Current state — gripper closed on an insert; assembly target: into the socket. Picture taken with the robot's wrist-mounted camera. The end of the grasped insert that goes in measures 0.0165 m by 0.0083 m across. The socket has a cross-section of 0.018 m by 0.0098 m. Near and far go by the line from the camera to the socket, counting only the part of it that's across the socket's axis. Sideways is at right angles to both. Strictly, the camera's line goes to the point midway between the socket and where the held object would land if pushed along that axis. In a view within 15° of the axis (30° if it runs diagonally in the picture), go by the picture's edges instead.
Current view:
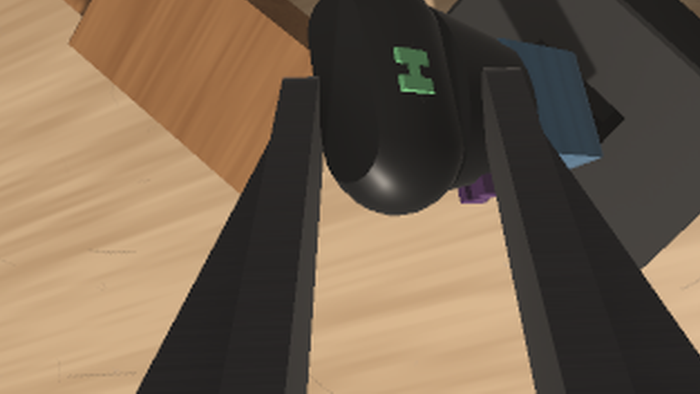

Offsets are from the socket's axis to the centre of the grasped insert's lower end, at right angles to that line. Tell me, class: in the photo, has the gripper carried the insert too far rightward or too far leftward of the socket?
It has carried it too far rightward.
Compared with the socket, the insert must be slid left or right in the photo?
Left
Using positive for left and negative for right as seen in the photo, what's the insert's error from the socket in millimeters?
-1.8 mm
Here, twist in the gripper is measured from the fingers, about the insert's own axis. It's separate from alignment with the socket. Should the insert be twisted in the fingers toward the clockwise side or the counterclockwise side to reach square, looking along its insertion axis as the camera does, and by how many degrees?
the clockwise side, 10 degrees
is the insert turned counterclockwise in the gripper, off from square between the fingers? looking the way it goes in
yes
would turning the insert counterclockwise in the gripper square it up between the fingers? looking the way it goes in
no
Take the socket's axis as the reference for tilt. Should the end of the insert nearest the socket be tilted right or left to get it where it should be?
left
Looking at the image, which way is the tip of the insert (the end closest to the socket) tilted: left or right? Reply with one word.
right
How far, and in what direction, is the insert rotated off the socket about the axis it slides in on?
22 degrees clockwise
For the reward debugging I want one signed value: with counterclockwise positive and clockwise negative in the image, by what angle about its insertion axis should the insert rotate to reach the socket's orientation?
22°
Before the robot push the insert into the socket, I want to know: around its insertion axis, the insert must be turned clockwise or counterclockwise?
Counterclockwise
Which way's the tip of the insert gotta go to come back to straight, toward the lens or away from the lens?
Toward
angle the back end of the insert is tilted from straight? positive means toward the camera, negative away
+6°
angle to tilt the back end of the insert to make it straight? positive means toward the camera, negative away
-6°
